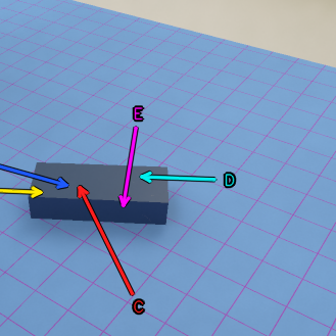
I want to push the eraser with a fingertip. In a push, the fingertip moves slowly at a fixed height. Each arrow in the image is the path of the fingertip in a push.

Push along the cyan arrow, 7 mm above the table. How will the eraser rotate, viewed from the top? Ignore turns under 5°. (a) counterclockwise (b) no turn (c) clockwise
a
